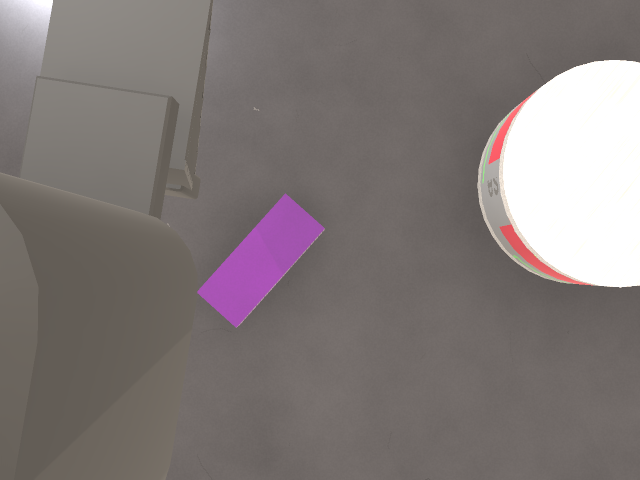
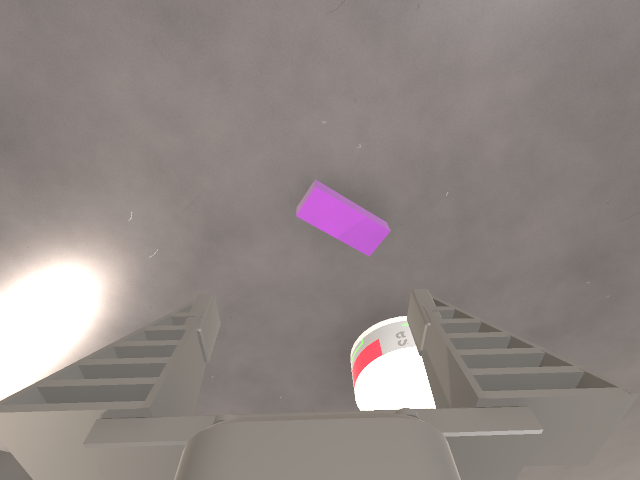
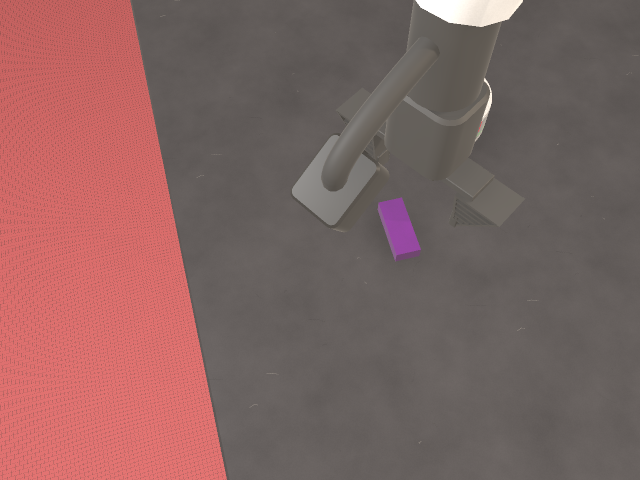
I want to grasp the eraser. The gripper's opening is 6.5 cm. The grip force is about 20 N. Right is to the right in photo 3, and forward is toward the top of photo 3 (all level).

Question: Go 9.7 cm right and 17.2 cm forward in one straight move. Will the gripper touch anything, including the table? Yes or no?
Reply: No
